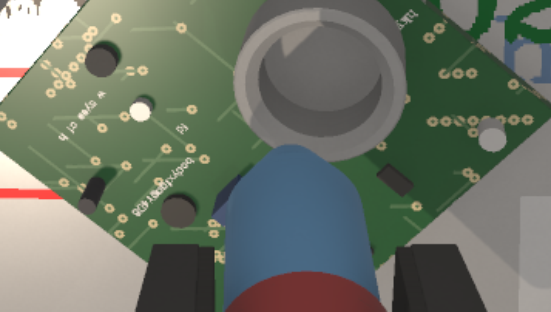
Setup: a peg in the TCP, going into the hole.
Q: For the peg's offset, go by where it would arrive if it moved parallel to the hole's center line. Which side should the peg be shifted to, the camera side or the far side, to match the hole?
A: The camera side, 9 mm.
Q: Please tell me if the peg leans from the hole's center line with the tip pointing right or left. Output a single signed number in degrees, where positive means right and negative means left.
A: -8
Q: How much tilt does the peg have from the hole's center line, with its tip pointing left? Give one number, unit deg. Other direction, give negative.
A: 8
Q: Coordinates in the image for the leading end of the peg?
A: (290, 170)
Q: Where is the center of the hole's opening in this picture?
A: (318, 88)
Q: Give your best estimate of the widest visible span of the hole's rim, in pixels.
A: 125 px
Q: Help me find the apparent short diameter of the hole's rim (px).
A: 110 px
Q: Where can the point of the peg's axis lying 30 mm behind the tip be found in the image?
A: (300, 295)
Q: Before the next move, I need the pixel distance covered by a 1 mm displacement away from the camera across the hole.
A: 5.3
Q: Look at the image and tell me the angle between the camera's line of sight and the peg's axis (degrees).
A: 33°
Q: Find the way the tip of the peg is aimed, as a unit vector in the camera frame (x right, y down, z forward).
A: [0.00, -0.35, 0.94]
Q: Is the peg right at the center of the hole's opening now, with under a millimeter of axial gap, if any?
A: No
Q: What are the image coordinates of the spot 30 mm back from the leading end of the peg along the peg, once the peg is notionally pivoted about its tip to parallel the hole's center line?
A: (270, 294)
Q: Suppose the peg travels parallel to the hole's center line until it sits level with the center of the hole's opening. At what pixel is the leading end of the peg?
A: (296, 130)
